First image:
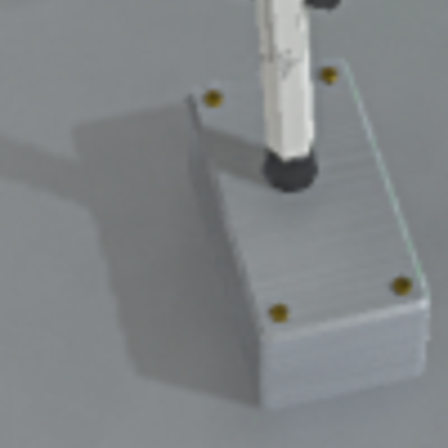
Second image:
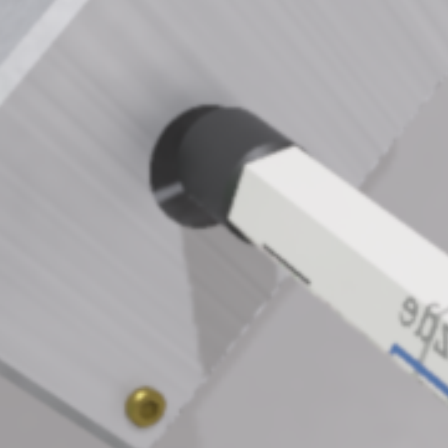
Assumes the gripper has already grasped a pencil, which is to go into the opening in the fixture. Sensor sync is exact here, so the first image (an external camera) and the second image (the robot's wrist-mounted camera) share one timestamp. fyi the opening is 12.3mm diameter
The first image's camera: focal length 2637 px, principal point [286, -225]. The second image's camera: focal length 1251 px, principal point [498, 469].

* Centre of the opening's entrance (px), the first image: [289, 169]
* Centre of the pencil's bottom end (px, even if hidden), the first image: [292, 174]
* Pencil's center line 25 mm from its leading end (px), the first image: [287, 97]
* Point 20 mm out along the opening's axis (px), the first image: [291, 114]
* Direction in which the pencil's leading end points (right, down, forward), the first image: [0.04, 0.75, 0.66]
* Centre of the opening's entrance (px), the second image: [206, 167]
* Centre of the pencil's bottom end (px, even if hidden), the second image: [220, 154]
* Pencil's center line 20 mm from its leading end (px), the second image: [330, 240]
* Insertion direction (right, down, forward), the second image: [-0.66, -0.43, 0.61]
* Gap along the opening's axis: 0.6 mm
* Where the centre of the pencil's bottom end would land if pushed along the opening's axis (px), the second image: [217, 153]
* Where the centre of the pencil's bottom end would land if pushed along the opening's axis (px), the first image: [292, 175]
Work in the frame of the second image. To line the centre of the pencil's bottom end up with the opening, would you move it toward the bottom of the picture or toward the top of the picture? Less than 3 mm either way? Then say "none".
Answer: none
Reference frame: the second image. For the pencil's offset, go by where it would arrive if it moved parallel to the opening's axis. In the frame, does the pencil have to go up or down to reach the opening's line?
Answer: It has to go down in the frame.
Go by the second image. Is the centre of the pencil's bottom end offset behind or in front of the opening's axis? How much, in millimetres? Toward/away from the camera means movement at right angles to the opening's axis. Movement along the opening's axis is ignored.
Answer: 0.4 mm behind
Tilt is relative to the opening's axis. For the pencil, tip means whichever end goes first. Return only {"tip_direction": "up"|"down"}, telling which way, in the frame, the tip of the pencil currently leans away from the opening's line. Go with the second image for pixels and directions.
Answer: {"tip_direction": "up"}
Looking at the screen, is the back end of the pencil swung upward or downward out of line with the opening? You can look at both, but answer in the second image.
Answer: downward
